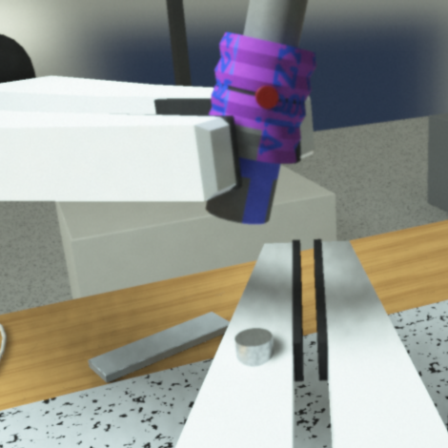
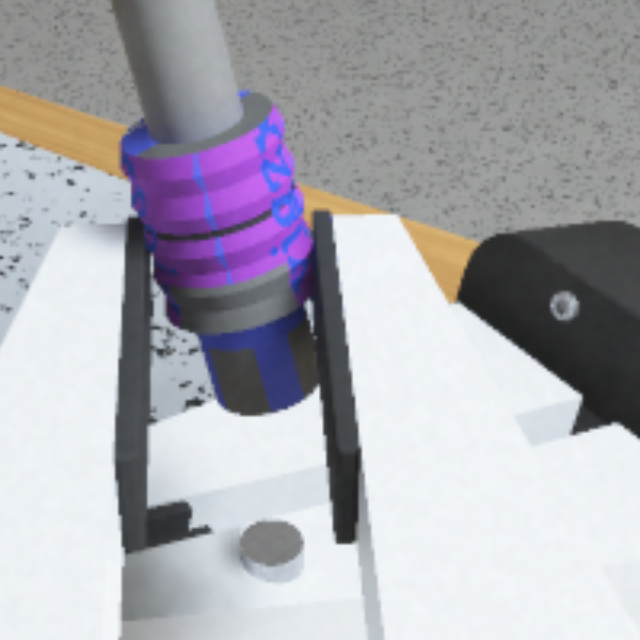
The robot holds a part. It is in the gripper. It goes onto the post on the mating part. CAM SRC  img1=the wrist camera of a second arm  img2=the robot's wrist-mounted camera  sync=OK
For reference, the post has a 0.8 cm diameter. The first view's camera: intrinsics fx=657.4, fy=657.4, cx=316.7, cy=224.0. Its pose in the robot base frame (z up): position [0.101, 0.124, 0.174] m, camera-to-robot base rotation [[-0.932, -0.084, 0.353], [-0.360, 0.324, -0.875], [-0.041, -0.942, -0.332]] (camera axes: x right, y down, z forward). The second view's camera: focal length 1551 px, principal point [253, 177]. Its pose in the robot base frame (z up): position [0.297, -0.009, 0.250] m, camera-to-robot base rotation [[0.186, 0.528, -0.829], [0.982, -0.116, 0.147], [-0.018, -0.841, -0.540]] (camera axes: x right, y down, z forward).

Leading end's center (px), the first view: [237, 215]
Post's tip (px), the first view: [253, 337]
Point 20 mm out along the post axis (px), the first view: [246, 248]
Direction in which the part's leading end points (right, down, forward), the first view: [-0.21, 0.95, 0.22]
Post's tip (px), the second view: [271, 542]
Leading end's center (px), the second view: [270, 386]
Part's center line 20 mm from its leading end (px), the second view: [227, 233]
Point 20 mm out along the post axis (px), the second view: [269, 421]
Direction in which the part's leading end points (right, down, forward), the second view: [0.24, 0.89, 0.38]
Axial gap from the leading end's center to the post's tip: 26.7 mm
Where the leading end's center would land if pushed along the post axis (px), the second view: [272, 550]
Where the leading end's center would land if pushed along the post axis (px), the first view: [247, 335]
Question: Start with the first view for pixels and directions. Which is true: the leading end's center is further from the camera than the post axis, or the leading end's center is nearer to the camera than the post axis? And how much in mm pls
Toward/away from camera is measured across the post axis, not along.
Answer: 0.9 mm further
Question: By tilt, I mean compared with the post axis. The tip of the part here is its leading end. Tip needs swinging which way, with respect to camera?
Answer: Away from the camera.
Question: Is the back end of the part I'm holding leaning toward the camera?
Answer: No.
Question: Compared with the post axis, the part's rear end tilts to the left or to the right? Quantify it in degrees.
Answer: 15 degrees right
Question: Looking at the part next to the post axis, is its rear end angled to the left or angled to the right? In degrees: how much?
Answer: 15 degrees right
